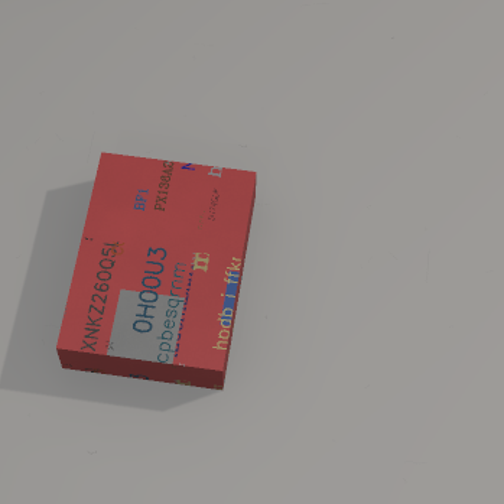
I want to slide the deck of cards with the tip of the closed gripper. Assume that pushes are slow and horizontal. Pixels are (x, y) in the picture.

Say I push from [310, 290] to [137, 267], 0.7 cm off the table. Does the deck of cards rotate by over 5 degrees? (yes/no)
no
